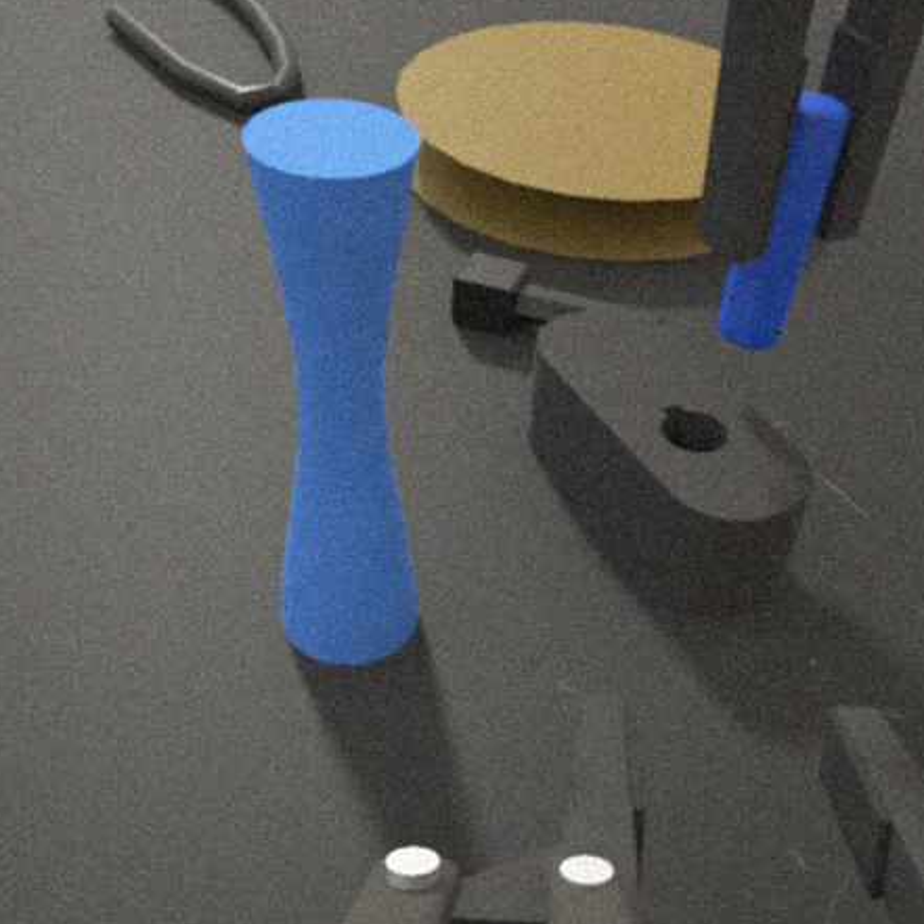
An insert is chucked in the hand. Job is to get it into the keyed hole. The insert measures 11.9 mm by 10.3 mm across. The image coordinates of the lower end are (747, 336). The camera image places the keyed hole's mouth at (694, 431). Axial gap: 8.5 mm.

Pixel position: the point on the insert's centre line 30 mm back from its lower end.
(801, 151)
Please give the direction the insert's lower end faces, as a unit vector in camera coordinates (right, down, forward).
[-0.16, 0.77, 0.62]
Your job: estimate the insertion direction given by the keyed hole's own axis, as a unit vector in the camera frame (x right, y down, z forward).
[-0.08, 0.70, 0.71]
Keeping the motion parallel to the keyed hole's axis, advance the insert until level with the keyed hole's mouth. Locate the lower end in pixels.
(736, 380)
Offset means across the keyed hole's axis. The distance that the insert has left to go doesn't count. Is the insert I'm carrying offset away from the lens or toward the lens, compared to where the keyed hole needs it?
It's offset away from the lens.
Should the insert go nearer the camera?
Yes
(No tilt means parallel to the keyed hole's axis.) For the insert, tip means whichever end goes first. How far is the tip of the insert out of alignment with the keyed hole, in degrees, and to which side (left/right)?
3.2 degrees, left
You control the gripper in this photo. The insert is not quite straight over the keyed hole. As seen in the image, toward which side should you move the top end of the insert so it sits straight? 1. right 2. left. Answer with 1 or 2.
2
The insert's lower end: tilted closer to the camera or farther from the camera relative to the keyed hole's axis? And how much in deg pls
closer, 6.8°
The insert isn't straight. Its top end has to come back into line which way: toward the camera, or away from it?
toward
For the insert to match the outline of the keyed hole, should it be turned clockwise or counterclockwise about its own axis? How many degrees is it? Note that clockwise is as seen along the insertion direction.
counterclockwise, 1.1°
